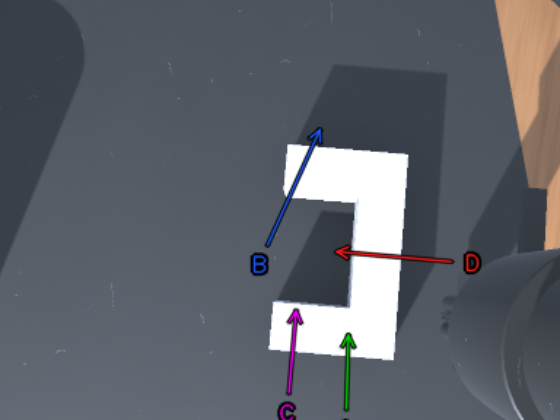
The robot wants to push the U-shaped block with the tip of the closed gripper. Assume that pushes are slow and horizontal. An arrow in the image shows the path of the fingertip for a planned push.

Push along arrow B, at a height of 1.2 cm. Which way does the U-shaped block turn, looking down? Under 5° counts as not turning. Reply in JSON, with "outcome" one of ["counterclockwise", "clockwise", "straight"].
{"outcome": "clockwise"}
